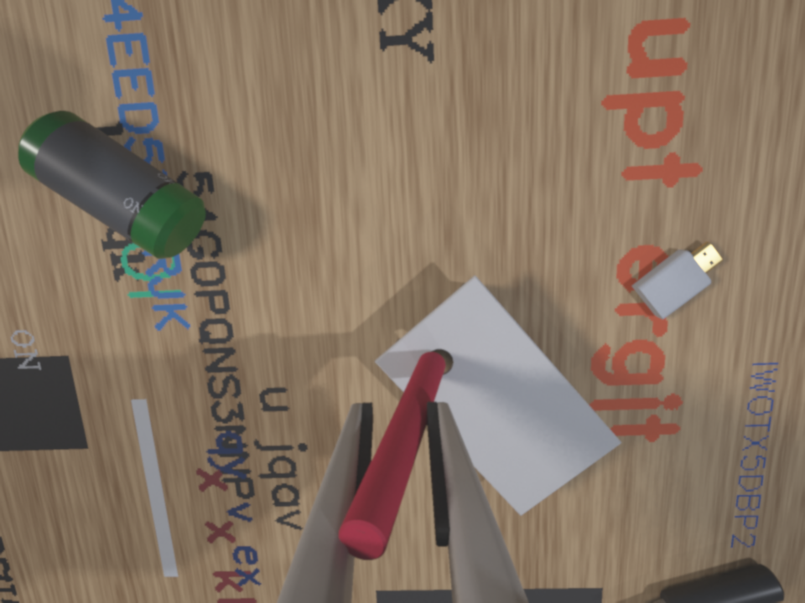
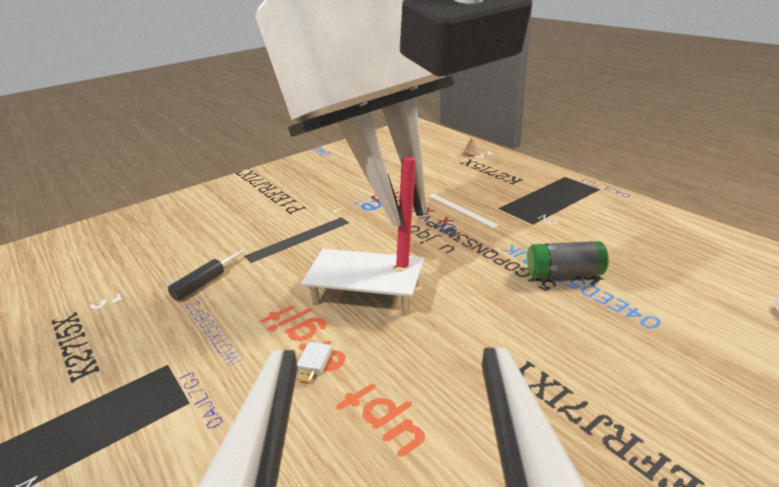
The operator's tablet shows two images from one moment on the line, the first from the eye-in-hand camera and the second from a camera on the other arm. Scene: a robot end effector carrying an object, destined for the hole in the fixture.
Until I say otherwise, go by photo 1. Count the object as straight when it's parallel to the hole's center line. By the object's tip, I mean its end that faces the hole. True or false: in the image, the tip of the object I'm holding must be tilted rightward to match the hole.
False
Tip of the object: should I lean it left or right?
Left.
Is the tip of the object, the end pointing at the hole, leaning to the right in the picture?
Yes
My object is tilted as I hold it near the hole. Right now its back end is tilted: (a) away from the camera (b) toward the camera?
a
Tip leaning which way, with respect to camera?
Toward the camera.
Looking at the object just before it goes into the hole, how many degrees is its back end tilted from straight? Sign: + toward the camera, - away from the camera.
-5°
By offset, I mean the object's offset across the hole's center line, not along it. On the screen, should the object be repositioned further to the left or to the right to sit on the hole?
It should be repositioned further to the right.
